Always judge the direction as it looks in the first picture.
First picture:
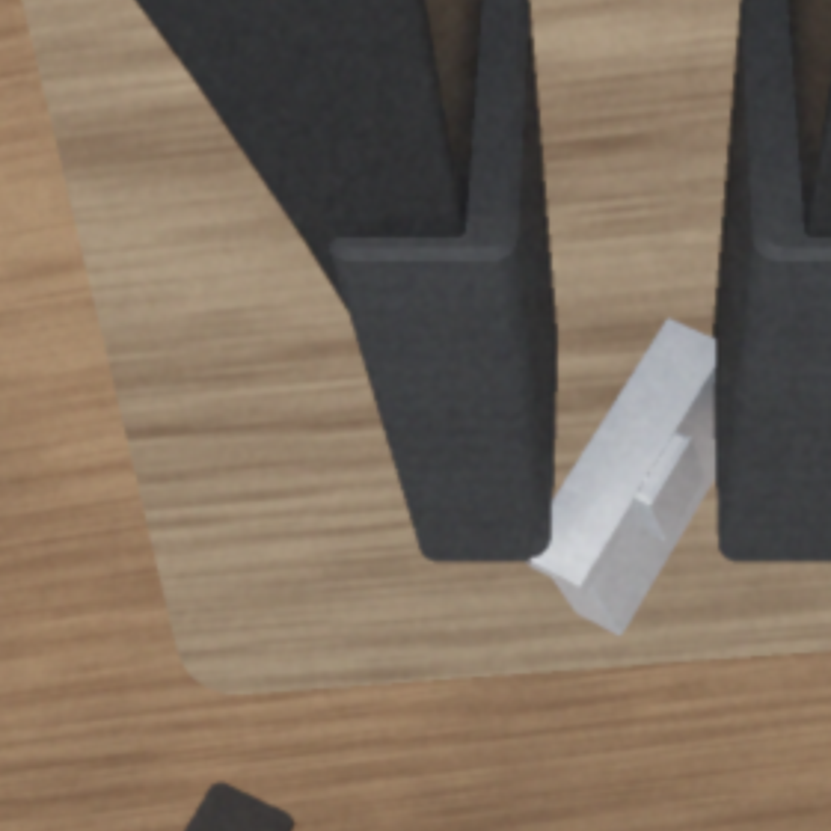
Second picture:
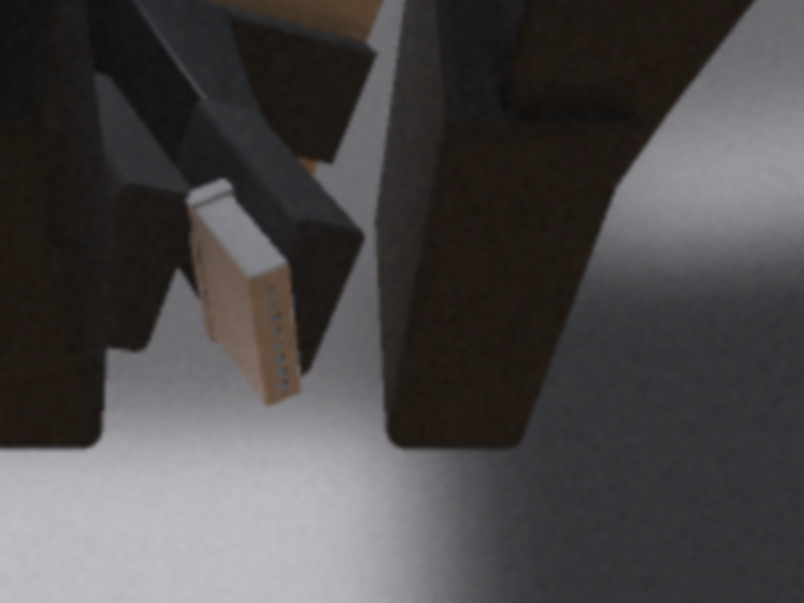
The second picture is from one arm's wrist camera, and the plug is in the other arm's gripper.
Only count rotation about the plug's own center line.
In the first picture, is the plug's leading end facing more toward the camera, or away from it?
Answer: away
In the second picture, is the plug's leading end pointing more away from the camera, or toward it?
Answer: toward
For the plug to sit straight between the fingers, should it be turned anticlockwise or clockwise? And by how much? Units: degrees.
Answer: 31.0° anticlockwise
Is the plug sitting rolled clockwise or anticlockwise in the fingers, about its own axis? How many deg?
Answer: 31.0° clockwise
